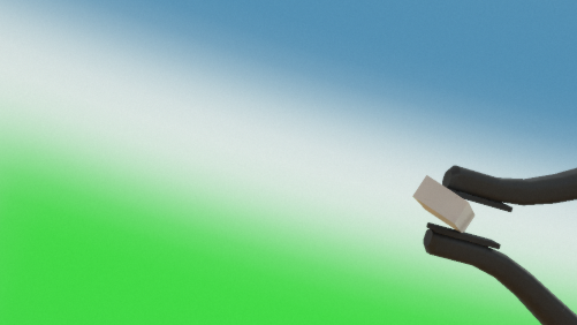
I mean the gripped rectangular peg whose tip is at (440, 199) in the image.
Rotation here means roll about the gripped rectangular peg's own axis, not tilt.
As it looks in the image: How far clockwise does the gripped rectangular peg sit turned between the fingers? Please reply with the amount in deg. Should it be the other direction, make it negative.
15
